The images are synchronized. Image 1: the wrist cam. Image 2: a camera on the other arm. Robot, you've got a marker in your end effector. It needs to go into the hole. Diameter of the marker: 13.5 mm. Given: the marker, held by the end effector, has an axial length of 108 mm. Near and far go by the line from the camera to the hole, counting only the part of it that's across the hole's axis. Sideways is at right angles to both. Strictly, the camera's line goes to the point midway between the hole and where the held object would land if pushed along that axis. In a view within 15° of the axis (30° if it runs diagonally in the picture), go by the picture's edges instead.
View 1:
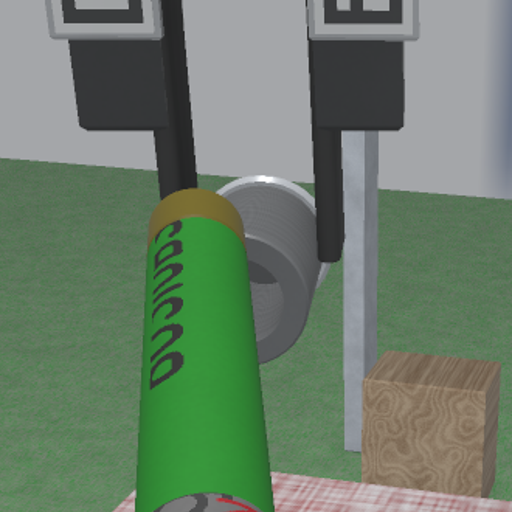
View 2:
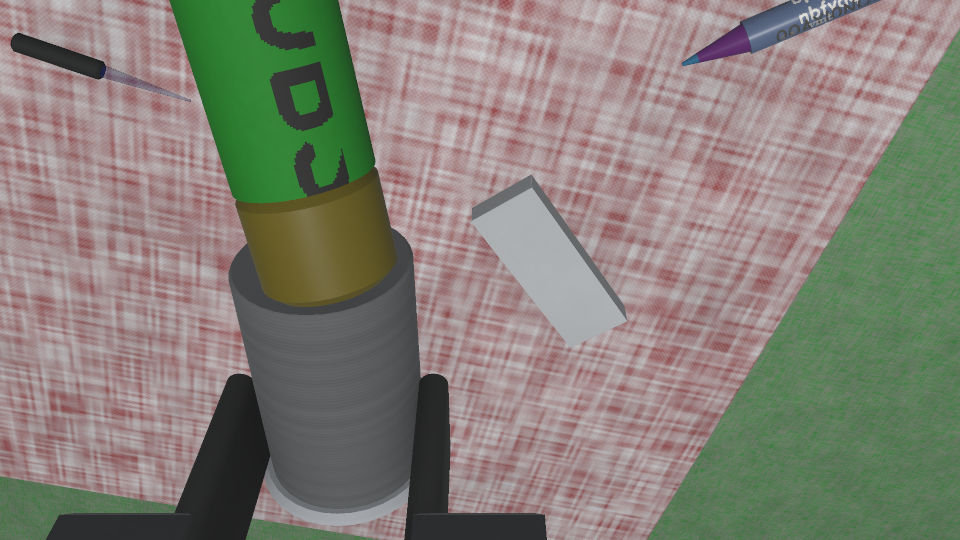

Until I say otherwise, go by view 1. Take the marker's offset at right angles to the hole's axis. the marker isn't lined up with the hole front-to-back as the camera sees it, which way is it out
forward, toward the camera
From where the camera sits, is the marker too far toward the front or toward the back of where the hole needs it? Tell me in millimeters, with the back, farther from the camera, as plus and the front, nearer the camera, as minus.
-9 mm
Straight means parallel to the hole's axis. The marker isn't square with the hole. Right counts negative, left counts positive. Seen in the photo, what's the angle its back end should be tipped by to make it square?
13°
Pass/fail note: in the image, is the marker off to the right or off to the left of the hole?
Off to the left
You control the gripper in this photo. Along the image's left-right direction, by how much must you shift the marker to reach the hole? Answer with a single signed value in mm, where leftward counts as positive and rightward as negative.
-10 mm
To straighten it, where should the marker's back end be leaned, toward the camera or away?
It should be leaned toward the camera.
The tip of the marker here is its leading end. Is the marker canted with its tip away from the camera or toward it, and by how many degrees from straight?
Tip toward the camera, 4°
